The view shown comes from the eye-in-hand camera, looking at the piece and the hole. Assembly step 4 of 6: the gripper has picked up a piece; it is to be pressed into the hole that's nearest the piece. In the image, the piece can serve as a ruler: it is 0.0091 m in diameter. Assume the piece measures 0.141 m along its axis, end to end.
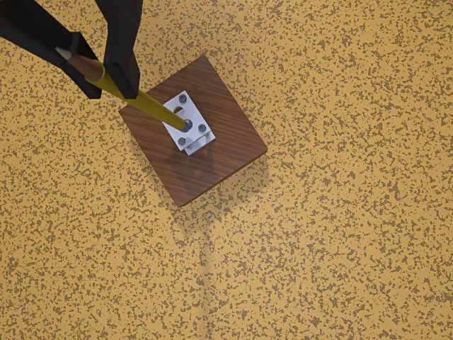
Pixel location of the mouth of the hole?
[187, 124]
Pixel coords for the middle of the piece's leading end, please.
[185, 127]
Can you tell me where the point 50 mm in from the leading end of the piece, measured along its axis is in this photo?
[162, 113]
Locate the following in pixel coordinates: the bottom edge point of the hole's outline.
[187, 130]
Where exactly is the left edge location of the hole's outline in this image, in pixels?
[181, 124]
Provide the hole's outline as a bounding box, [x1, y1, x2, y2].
[181, 119, 192, 130]
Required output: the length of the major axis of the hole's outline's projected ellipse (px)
11 px
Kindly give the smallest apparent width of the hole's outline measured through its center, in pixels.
11 px
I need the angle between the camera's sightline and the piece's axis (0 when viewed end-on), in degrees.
19 degrees
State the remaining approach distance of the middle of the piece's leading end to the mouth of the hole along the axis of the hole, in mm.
Can't tell exactly at this size: probably 0 to 25 mm. A closer look would settle it.
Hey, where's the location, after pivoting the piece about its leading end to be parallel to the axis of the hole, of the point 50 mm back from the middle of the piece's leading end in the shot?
[167, 109]
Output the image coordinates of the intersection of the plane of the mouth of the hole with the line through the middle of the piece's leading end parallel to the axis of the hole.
[187, 129]
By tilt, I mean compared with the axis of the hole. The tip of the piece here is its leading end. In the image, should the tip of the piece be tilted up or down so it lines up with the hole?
down
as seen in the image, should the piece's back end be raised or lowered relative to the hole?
it should be raised.
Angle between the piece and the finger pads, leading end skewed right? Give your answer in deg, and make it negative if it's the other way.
8
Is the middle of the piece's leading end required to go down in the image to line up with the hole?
no
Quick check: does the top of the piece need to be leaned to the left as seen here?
No.
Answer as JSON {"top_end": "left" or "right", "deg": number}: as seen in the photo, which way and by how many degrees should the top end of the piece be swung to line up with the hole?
{"top_end": "right", "deg": 4}
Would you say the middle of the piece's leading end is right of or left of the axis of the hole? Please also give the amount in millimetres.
right, 0.3 mm
